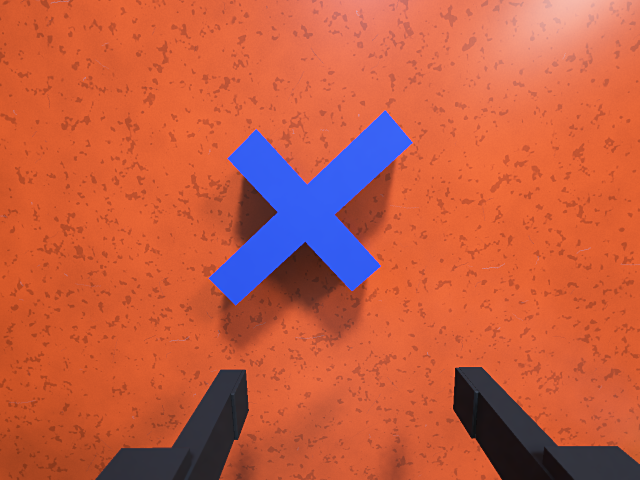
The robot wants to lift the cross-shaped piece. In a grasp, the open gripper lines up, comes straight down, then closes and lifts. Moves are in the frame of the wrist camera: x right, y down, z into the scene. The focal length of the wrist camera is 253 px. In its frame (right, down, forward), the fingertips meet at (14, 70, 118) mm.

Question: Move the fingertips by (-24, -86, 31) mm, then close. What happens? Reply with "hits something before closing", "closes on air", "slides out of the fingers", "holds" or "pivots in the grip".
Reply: holds

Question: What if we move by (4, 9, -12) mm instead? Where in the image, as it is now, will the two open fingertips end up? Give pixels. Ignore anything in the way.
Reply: (248, 427) and (478, 426)

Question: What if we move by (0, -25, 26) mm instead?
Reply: (260, 319) and (429, 316)
